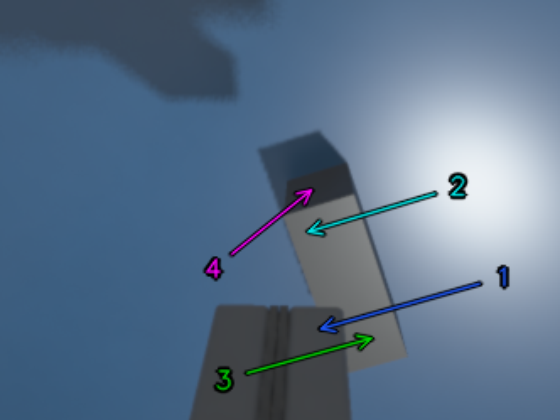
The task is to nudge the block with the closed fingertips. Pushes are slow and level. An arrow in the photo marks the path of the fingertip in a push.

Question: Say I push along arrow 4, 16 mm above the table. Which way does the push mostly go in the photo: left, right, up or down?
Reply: right

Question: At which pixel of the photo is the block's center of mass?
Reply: (344, 263)

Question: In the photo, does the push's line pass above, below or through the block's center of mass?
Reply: Above it

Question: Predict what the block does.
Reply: It slides, and turns clockwise by about 30° (seen from above).
